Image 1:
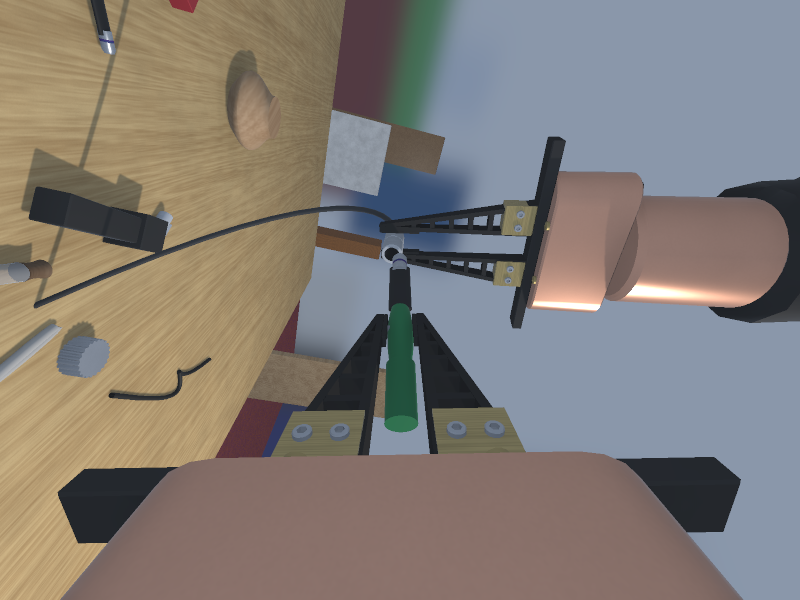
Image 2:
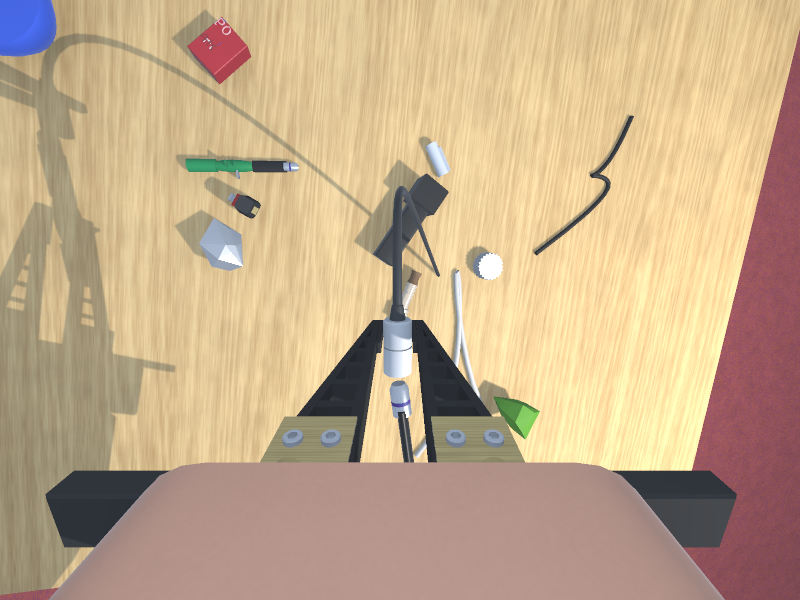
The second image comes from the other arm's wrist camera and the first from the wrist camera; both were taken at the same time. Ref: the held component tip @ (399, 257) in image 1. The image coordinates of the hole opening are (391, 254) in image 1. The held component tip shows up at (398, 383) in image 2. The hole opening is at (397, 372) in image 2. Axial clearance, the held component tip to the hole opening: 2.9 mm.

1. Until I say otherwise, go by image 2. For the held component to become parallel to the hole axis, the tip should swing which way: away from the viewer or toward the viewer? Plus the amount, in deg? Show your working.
Tip at (398, 383)
30 mm back along its center line: (407, 448)
If it were straight, that would be at (398, 445)
The difference has a component of 2.8 px toward the viewer
At about 1.5 px/mm, that's 2.8 / 1.5 = 1.9 mm
Its back end leans asin(1.9 / 30) = 4° that way, so its tip points away from the viewer
=> 4° toward
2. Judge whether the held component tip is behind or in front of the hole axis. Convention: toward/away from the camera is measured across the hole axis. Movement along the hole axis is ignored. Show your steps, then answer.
Image 2: tip at (398, 383), hole at (397, 372)
Image 1: tip at (399, 257), hole at (391, 254)
Let g be the gap along the axis, d the offset away from image 2's camera, and s the offset to the right in image 2
s ≈ 0.3 mm
In image 2 it looks 4.6 mm out along the axis: 0.91 g - 0.42 d = 4.6
In image 1 it looks 4.6 mm across the axis (right is positive): -0.99 d + 0.17 s = 4.6
Solving: g = 2.9 mm, d = -4.6 mm
=> in front
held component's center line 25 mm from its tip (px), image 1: (399, 285)
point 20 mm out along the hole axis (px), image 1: (388, 271)
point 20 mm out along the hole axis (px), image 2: (397, 413)
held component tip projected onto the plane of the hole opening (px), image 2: (398, 376)
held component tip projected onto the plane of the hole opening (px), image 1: (399, 254)
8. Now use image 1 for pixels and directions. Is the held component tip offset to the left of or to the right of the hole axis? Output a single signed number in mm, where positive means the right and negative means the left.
4.6
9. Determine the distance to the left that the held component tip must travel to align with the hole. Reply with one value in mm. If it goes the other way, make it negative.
4.6
